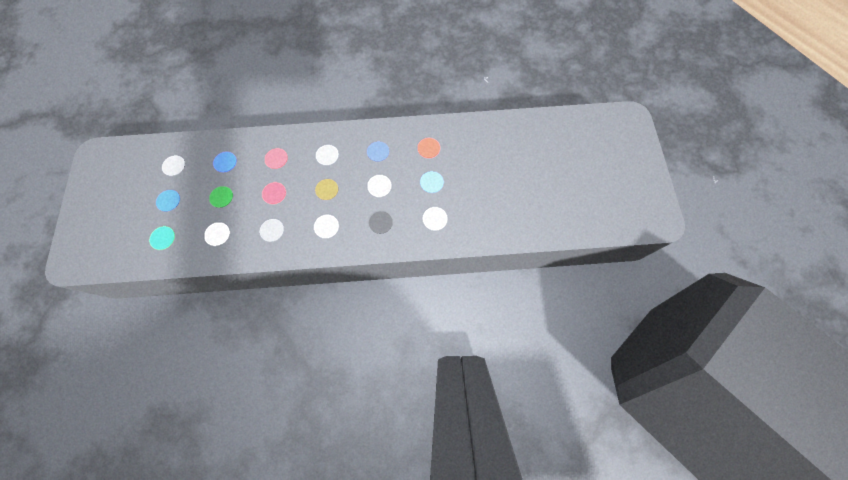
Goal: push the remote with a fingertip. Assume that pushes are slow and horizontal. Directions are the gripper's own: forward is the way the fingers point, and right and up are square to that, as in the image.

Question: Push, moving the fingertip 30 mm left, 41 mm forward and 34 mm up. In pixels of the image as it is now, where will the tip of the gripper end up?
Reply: (365, 202)

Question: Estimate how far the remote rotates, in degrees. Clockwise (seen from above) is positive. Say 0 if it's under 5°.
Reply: 0

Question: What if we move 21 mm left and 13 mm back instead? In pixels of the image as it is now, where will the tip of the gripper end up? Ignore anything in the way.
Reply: (387, 402)
